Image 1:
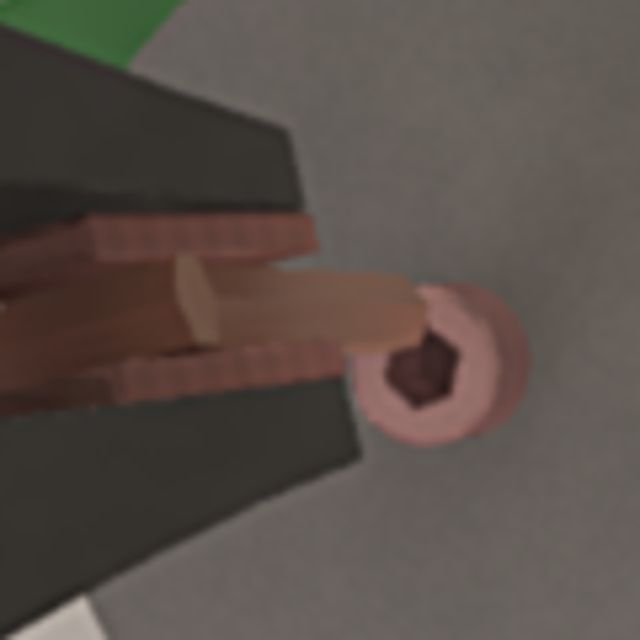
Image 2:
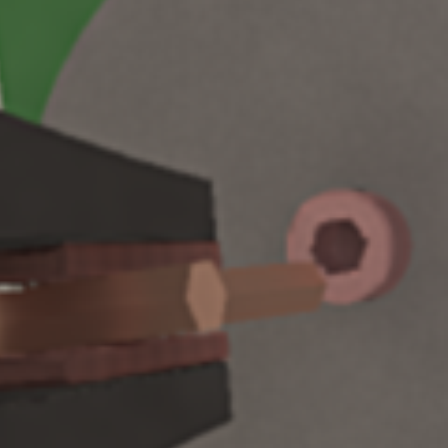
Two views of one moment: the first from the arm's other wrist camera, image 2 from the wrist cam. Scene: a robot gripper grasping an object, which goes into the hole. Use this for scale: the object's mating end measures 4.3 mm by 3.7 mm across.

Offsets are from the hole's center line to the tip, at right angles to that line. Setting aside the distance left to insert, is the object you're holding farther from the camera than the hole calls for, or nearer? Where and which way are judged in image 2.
Farther

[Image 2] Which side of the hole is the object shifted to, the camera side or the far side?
The far side, 1.2 mm.

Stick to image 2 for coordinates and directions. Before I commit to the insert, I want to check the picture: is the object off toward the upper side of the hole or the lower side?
It's off toward the lower side in the picture.

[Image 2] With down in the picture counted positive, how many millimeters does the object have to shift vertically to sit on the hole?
-2.9 mm

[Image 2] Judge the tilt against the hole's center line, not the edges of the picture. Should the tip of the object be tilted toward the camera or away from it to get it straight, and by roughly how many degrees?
Away from the camera, 8°
